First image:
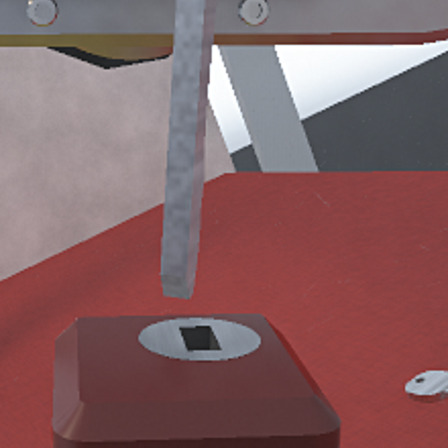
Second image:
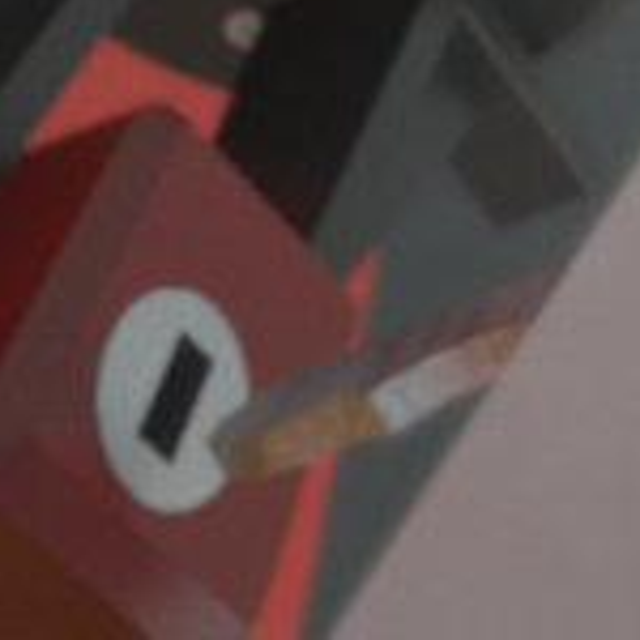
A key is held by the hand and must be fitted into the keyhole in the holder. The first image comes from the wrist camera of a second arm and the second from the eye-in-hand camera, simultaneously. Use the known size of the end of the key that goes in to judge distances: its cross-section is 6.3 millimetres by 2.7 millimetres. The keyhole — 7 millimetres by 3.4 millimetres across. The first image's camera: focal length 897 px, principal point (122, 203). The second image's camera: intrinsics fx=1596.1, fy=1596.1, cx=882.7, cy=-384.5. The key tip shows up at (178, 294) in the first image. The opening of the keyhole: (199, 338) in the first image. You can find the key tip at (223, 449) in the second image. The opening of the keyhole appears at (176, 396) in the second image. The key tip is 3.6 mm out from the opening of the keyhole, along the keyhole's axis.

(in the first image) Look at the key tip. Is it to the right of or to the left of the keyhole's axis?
Left
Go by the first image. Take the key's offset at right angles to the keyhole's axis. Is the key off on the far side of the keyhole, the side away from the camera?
Yes
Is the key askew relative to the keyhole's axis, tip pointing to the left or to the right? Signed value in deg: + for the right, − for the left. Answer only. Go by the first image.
-3
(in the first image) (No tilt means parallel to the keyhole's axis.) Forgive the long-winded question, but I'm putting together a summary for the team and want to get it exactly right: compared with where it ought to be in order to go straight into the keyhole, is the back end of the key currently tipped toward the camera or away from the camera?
Toward
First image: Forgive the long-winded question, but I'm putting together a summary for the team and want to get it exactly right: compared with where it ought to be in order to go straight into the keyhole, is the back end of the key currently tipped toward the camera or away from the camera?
Toward
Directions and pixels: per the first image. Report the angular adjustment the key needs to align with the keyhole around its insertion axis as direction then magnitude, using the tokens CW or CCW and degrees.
CCW 20
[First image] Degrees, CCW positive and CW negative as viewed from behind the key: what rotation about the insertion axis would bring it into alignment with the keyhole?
20°
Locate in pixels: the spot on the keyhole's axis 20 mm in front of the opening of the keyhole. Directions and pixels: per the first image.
(202, 141)
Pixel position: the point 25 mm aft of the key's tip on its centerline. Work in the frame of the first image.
(193, 51)
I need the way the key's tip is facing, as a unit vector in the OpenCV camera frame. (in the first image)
[-0.05, 0.97, 0.24]
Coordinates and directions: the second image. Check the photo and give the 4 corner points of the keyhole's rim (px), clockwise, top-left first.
(181, 328), (214, 361), (170, 467), (134, 434)
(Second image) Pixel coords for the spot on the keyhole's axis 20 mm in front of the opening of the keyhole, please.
(462, 303)
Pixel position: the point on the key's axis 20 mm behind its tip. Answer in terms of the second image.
(515, 332)
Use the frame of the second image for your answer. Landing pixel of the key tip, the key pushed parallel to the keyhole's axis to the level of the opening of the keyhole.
(172, 465)
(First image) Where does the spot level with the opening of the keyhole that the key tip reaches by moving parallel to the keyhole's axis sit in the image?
(178, 327)
